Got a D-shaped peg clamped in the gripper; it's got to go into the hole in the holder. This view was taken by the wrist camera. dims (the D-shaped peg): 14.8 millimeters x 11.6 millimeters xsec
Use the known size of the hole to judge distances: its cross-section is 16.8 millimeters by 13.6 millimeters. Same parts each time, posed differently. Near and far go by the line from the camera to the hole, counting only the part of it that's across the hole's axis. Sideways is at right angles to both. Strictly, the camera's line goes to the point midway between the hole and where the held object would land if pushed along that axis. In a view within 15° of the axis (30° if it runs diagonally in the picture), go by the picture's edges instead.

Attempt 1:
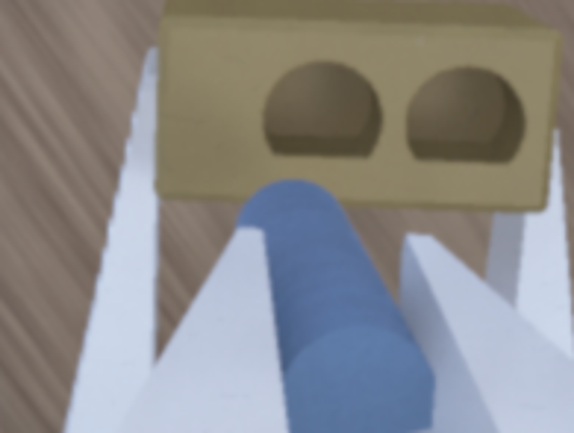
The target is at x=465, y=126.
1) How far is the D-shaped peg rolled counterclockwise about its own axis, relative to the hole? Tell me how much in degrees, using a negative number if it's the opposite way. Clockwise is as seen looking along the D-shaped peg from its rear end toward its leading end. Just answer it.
16.7
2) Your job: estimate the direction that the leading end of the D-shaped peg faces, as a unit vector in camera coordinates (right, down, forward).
[-0.03, -0.20, 0.98]

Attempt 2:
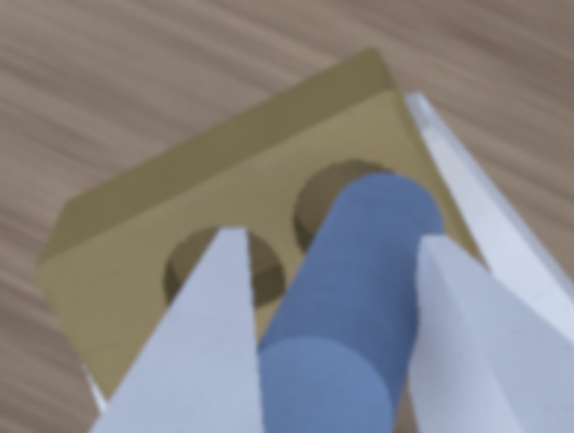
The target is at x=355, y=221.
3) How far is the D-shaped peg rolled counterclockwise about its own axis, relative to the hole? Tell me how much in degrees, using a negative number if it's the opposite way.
-35.3
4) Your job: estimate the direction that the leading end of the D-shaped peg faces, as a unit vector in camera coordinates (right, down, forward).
[0.25, -0.24, 0.94]

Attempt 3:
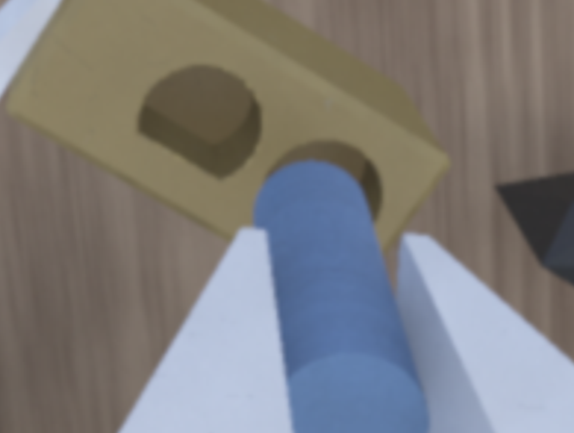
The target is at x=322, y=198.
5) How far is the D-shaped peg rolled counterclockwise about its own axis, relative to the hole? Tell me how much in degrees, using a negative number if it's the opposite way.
30.8
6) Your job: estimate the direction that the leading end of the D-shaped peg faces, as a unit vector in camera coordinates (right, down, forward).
[0.02, -0.29, 0.96]

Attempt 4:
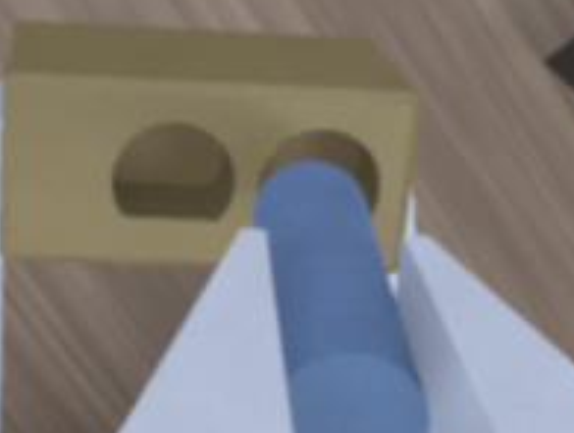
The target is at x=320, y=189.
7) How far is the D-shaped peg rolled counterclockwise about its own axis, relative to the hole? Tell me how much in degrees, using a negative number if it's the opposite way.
2.2
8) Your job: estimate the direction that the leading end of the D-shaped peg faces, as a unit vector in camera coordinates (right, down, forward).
[0.02, -0.29, 0.96]

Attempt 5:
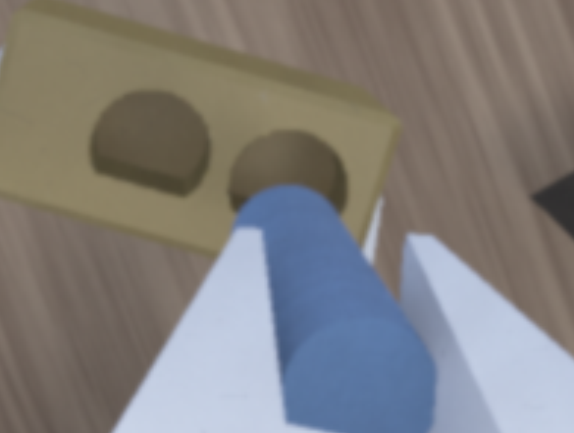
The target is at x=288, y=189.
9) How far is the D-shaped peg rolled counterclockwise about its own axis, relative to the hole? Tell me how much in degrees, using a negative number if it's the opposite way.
2.3
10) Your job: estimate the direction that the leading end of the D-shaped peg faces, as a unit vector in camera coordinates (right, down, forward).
[-0.05, -0.18, 0.98]

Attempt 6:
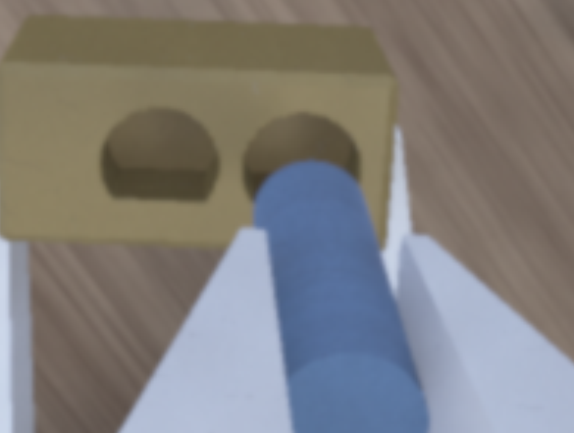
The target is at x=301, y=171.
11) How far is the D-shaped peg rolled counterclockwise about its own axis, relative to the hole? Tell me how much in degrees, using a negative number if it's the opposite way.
0.0
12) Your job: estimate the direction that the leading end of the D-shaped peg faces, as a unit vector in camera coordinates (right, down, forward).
[0.02, -0.29, 0.96]

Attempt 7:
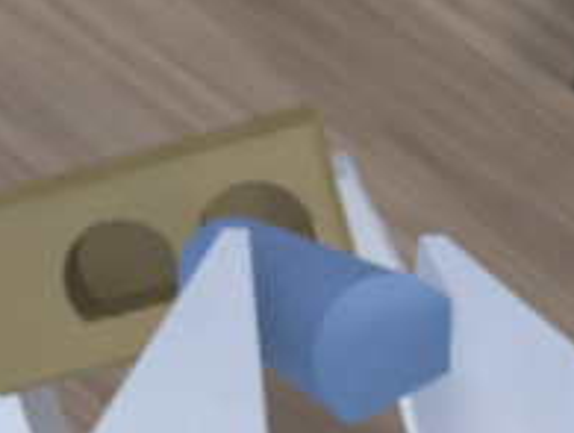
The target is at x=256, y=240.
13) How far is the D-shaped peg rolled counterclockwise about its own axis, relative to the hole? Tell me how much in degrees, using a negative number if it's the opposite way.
8.6
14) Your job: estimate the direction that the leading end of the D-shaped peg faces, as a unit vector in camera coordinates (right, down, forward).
[-0.22, -0.04, 0.97]

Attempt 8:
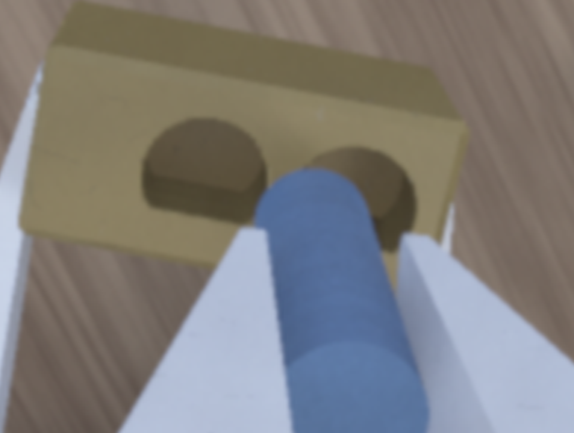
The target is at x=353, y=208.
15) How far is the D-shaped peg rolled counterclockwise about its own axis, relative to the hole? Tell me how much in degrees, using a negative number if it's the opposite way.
24.5
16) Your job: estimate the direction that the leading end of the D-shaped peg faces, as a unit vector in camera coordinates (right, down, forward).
[0.03, -0.25, 0.97]
